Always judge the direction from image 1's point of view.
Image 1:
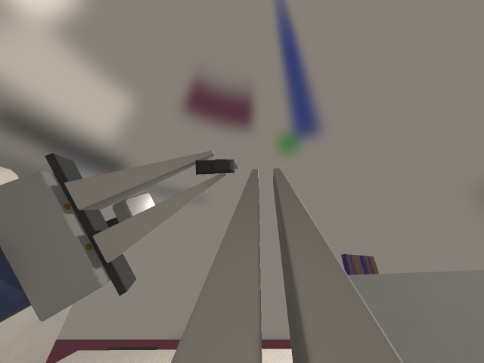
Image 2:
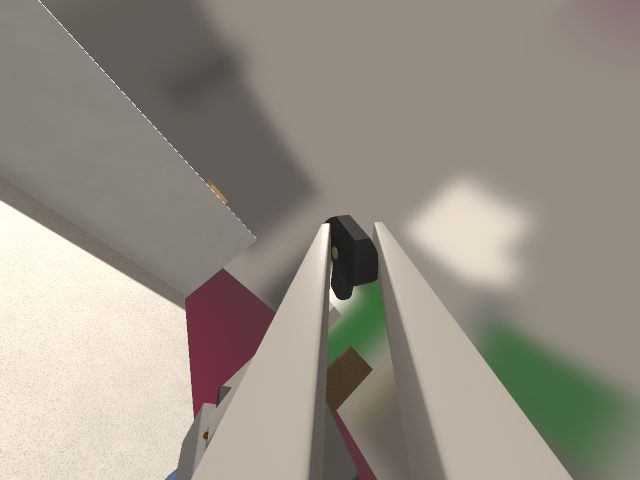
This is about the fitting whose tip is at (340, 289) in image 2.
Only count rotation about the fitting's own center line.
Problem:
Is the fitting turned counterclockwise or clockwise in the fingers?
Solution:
clockwise
